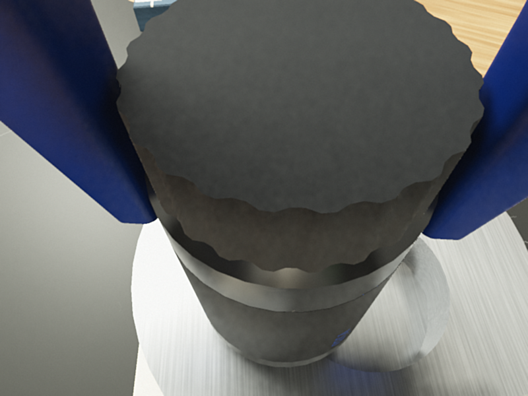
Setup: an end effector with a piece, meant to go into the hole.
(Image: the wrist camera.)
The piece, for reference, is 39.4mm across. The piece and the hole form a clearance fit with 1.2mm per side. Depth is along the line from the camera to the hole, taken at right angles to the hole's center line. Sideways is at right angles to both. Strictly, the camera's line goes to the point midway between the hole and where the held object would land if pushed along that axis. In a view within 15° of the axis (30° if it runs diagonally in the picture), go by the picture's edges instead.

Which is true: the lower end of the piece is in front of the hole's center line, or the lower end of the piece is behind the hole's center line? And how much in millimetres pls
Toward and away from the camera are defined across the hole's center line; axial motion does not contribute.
In front, 7.8 mm

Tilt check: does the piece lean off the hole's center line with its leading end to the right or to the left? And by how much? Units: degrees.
0.0 degrees

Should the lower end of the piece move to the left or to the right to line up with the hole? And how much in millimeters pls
Right, 18.6 mm

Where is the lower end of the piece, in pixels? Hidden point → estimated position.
(282, 282)

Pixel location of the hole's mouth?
(363, 281)

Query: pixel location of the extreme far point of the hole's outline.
(379, 214)

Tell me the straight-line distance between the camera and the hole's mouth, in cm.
9.9 cm

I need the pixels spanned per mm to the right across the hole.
4.2

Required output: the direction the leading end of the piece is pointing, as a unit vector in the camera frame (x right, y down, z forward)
[0.02, 0.55, 0.83]

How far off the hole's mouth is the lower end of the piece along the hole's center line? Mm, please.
1.0 mm

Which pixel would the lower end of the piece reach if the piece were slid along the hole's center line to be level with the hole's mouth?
(282, 284)
